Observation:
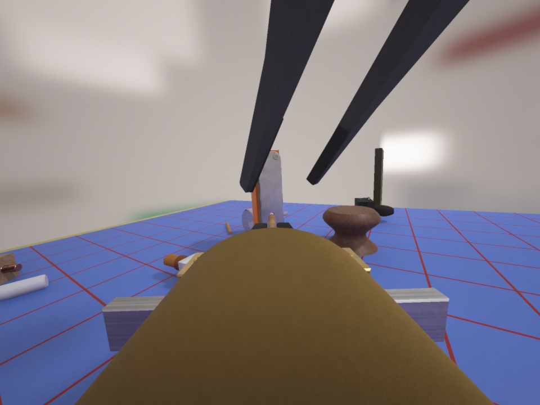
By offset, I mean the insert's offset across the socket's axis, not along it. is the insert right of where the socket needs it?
no
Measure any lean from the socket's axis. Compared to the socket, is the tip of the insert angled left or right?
Right.
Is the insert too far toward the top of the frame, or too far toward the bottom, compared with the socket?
Too far toward the top
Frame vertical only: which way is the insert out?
Toward the top
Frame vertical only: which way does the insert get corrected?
Toward the bottom
